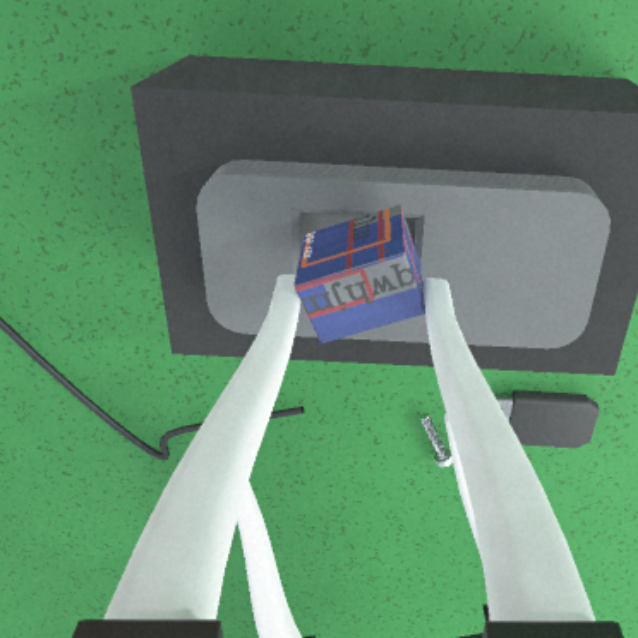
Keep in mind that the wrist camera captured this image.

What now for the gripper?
Swing the gripped block's tail end 3° left, pivoting on its leading end. Twist it 21° clockwise, as seen from its tail end. Move the gripped block 7.5 mm to the far side. Then slide it straight in.
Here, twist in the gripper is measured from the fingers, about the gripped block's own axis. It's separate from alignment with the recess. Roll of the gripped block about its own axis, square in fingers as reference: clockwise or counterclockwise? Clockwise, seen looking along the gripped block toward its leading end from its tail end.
counterclockwise
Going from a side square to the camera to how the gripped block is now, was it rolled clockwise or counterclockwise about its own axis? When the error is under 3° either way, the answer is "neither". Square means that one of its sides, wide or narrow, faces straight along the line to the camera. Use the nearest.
counterclockwise
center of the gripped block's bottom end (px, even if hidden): (362, 246)
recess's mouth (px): (356, 256)
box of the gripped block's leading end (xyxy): [307, 206, 417, 284]
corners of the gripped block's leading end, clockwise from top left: (307, 234), (398, 206), (417, 258), (329, 284)
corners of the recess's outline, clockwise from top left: (297, 214), (417, 220), (411, 295), (299, 289)
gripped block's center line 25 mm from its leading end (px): (361, 292)
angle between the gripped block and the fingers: 0°
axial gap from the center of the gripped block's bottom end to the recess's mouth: 8.7 mm
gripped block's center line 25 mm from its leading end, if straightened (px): (357, 289)
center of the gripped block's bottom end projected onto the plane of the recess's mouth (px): (364, 234)
